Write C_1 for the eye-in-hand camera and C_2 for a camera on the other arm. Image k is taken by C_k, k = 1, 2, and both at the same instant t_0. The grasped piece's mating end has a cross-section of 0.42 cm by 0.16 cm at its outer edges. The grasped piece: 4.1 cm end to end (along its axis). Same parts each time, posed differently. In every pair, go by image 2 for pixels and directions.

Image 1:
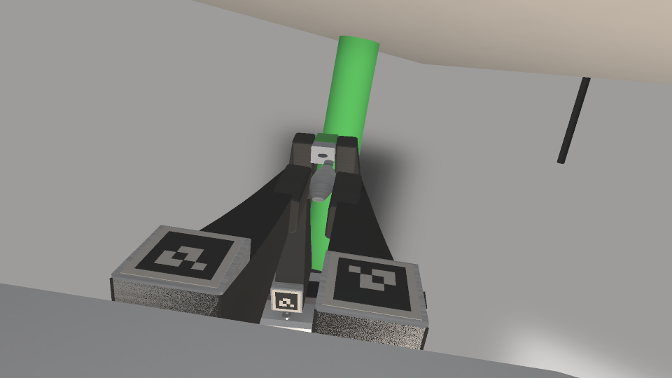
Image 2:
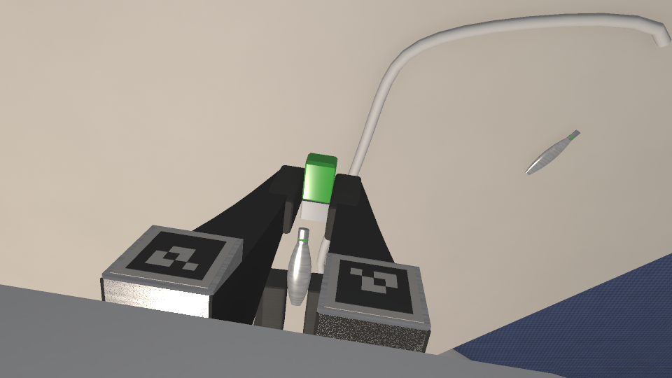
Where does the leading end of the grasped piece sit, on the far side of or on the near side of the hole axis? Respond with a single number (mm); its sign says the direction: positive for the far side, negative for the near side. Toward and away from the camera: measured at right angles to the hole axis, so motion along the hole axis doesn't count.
0.1
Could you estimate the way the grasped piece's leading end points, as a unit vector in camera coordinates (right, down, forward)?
[0.12, -0.85, -0.51]
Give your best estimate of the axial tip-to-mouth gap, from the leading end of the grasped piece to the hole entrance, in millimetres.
7.2

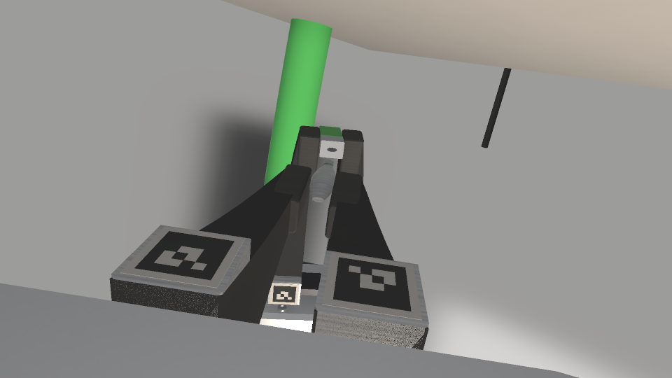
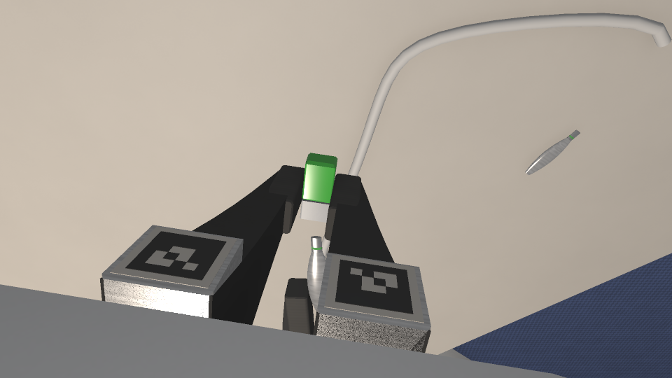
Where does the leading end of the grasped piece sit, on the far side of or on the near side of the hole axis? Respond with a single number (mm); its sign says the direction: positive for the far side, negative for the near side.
-2.8
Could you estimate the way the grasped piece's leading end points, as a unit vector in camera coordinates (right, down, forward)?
[-0.03, -0.86, -0.52]
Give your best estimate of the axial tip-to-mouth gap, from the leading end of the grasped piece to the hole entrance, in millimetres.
8.4

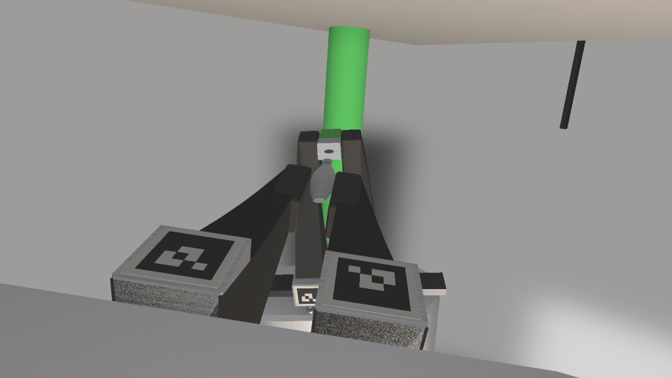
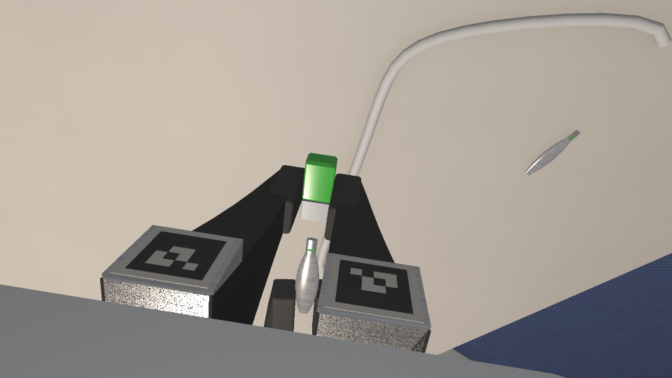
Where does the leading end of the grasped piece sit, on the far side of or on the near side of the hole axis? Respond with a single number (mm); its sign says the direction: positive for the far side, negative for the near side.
0.0
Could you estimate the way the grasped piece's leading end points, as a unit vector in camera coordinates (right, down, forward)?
[0.12, -0.85, -0.51]
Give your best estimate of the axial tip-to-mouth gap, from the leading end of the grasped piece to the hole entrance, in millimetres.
11.7

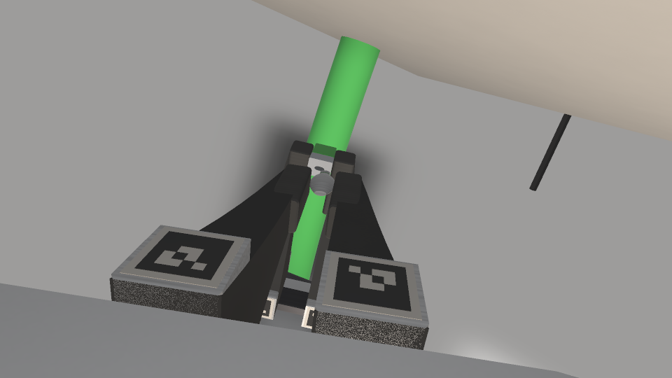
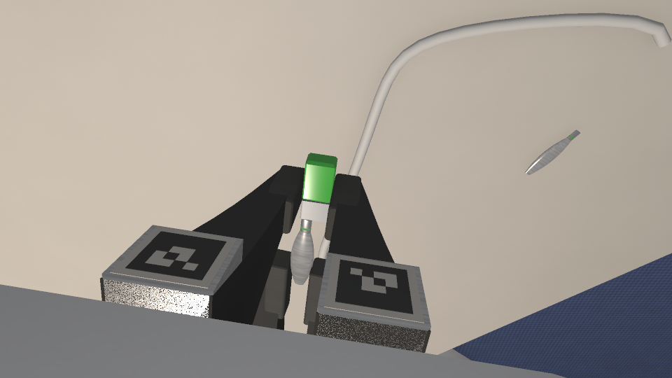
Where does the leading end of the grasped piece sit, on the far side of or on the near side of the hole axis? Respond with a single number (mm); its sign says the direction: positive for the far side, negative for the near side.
0.2
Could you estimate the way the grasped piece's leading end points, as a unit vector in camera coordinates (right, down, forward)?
[0.13, -0.75, -0.65]
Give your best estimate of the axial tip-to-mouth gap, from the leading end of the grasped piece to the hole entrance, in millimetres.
2.5

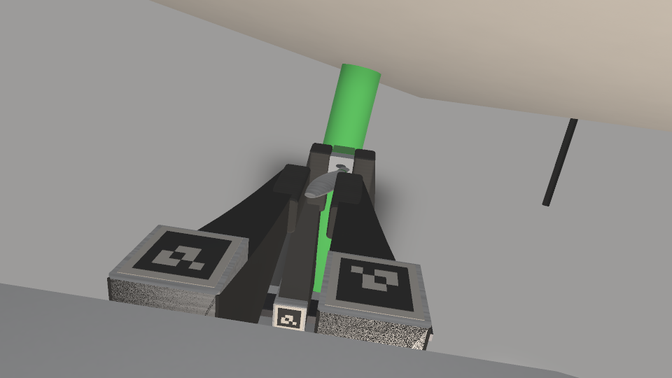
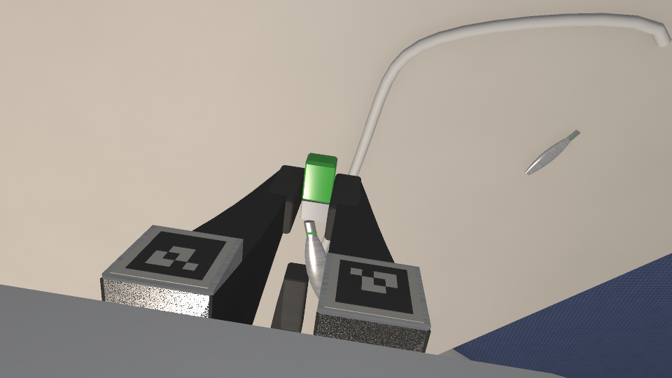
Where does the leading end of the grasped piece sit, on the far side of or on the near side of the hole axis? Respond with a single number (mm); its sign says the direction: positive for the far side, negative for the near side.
0.2
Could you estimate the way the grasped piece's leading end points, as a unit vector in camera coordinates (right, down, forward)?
[-0.13, -0.87, -0.48]
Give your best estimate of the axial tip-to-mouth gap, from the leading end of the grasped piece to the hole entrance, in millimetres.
3.5

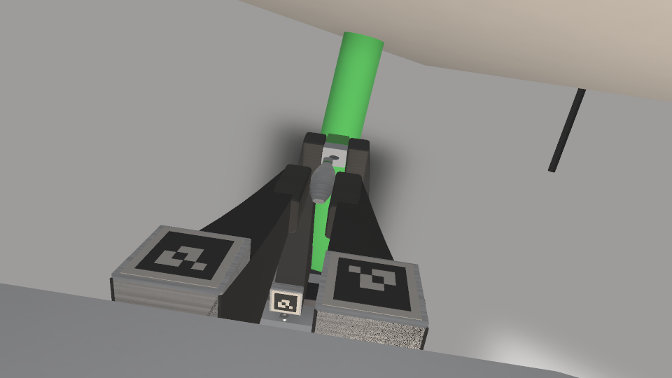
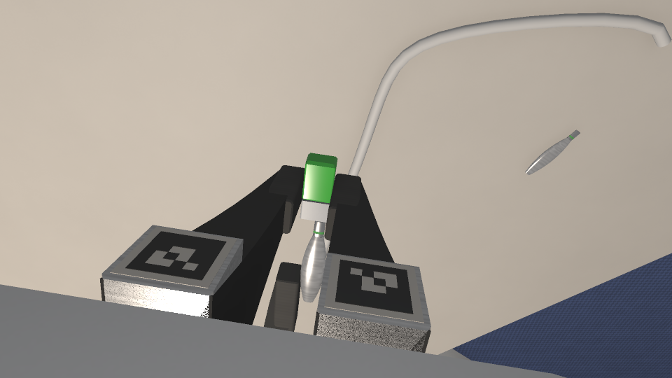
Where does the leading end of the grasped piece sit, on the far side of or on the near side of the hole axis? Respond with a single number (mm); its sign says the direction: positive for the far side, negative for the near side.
-0.1
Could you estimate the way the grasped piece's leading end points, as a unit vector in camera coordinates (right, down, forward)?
[0.15, -0.87, -0.47]
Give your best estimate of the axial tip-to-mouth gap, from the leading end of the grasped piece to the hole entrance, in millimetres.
2.5
